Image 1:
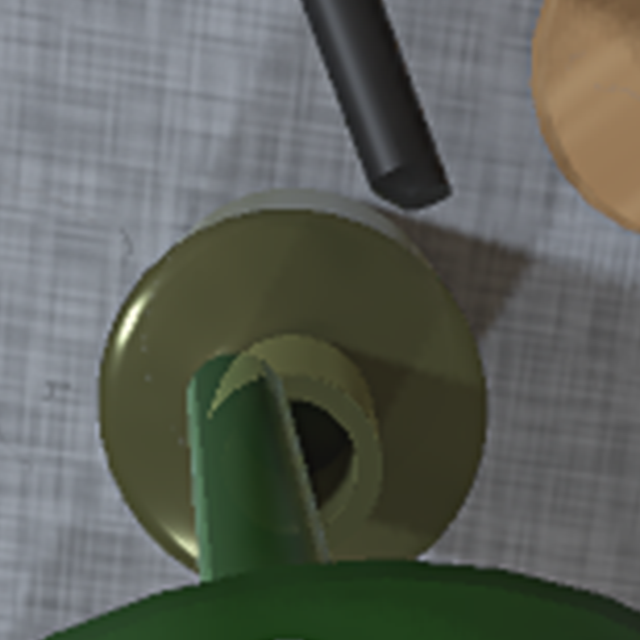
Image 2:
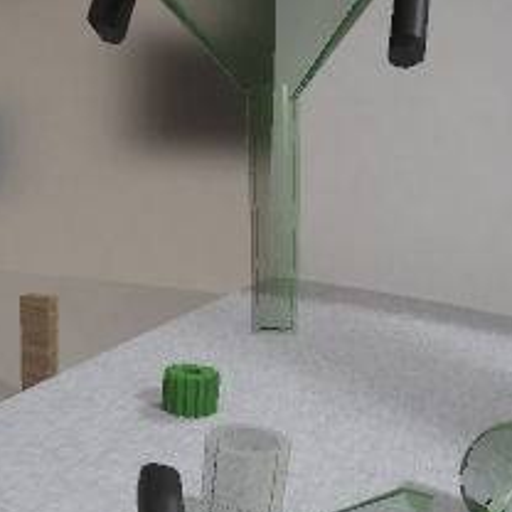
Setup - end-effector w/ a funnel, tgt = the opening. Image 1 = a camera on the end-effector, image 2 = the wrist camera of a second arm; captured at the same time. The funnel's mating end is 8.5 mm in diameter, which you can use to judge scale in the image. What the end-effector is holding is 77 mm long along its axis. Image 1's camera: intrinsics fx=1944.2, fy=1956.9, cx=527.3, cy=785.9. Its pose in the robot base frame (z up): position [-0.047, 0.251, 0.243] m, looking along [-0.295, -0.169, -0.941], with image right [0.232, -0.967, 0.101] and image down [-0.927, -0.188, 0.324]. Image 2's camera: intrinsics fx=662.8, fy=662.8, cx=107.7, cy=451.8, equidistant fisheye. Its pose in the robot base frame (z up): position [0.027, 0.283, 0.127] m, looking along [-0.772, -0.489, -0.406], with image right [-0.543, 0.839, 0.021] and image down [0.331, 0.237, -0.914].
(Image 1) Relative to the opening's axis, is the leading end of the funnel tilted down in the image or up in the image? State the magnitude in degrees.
16.1° up
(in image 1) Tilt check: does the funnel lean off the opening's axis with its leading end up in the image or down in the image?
Up
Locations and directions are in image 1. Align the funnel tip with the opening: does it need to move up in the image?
No
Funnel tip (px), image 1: (236, 399)
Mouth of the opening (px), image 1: (290, 467)
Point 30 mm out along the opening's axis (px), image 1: (283, 544)
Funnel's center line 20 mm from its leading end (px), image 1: (259, 533)
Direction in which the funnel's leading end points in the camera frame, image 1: [-0.19, -0.57, 0.80]
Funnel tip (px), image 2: (274, 334)
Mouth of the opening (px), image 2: (248, 439)
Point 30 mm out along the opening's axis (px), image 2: (264, 265)
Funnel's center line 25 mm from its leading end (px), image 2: (274, 174)
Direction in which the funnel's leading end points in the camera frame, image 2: [-0.02, 0.99, 0.12]
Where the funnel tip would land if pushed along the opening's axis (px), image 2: (260, 461)
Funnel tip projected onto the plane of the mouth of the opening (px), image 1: (246, 362)
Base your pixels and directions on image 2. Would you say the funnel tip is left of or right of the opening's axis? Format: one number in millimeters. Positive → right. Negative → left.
2.4
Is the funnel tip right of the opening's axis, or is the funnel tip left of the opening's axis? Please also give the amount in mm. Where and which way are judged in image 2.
2.4 mm right
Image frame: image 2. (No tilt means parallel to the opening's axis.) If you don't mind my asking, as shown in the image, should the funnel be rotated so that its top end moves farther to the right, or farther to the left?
Its top end should move 4.0° farther to the right.
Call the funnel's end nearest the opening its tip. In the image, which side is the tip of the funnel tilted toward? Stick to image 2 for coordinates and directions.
Right
